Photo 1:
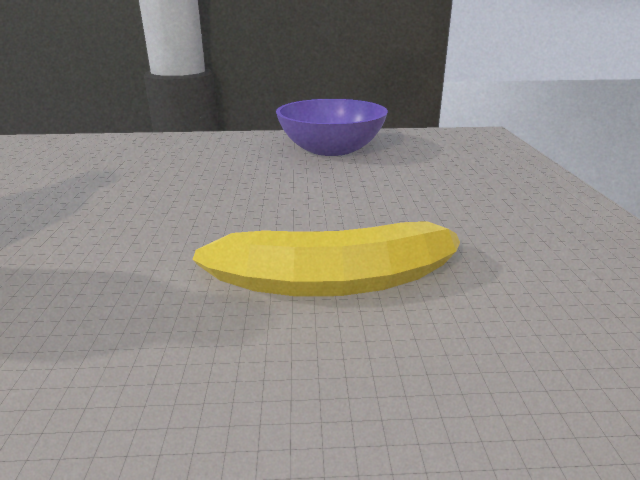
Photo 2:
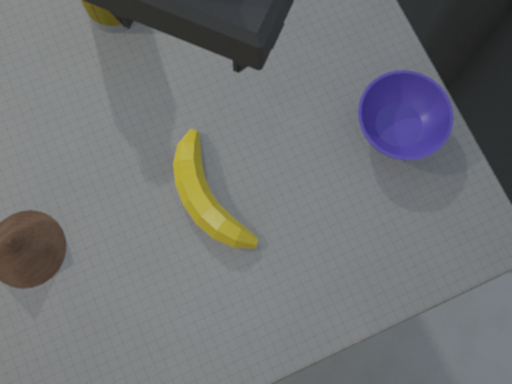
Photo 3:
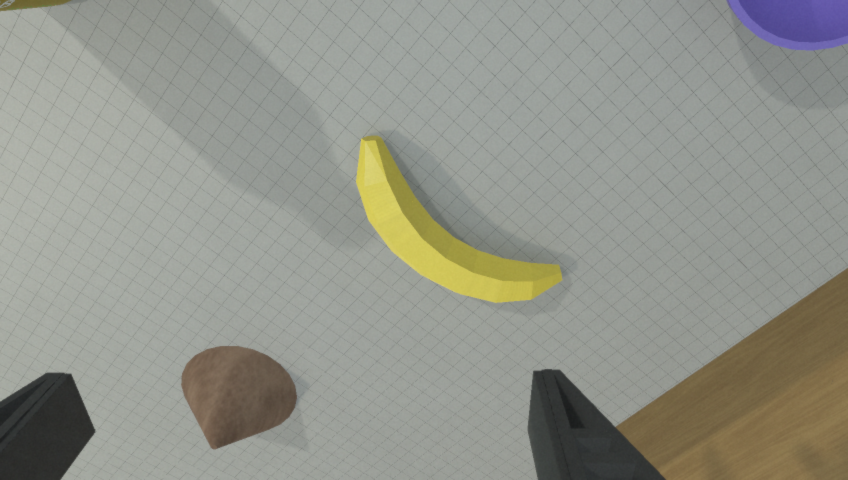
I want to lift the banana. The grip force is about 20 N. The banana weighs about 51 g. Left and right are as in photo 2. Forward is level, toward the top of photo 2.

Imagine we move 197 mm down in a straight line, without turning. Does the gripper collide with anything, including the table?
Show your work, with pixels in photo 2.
Path of the gripper's tip: (185, 41) to (205, 134)
Height above the table: 184 mm to -13 mm
After 185 mm, a finger hits the table at (238, 151).
Answer: Yes
